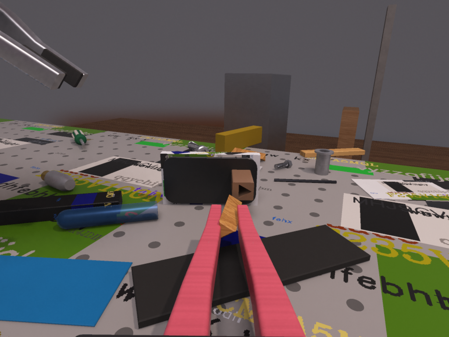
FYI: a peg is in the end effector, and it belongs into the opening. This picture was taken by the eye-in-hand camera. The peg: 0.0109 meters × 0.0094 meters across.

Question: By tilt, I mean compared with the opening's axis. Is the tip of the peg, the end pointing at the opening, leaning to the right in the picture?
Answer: Yes

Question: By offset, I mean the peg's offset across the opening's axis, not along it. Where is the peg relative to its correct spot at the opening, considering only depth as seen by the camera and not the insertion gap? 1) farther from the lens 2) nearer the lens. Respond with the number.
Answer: 1

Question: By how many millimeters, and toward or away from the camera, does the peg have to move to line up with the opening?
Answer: 5 mm toward the camera.

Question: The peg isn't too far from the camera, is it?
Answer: Yes, it is.

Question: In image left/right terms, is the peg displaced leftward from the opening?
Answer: Yes

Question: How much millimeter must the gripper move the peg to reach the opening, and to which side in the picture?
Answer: 8 mm to the right

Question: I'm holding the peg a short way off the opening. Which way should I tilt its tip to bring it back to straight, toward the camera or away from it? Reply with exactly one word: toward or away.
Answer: toward

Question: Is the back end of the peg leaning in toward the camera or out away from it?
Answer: toward

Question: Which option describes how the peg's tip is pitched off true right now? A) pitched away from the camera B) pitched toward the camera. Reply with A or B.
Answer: A
